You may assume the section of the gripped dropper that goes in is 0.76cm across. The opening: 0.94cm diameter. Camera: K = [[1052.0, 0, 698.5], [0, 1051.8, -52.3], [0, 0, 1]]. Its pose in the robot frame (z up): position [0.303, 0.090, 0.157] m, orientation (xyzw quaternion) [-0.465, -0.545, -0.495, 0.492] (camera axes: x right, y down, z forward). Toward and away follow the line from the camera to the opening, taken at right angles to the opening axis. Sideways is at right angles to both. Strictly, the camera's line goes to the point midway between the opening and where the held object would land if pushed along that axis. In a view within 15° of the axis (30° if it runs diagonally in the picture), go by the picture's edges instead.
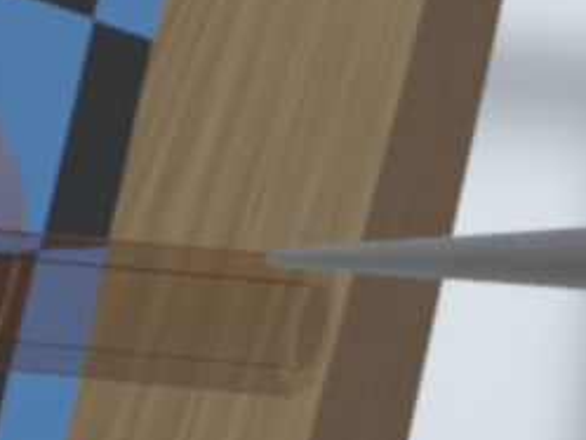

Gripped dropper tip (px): (270, 257)
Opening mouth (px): (312, 326)
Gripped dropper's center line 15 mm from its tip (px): (426, 257)
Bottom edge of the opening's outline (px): (303, 369)
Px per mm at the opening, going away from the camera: 2.9
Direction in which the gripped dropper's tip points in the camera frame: [-1.00, 0.02, 0.09]
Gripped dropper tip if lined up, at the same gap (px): (349, 329)
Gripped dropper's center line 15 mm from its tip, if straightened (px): (429, 271)
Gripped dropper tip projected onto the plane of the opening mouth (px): (225, 253)
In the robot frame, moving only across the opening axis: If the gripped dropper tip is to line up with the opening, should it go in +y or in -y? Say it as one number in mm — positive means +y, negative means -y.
25.1
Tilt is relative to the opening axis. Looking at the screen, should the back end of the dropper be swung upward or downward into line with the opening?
downward
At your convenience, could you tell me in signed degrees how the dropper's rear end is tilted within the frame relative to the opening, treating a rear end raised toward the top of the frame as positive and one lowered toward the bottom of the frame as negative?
+4°
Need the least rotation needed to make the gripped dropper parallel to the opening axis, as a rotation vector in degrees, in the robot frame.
[-4, 6, 0]
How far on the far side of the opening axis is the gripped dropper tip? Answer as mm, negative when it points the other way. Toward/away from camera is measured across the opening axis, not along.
-27.9
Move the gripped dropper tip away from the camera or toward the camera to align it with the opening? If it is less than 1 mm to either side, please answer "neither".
Away
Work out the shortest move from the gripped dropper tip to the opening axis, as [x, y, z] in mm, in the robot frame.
[13.6, 25.1, 0.0]
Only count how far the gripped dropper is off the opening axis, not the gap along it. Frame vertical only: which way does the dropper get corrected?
Toward the bottom
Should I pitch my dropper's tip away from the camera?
No.
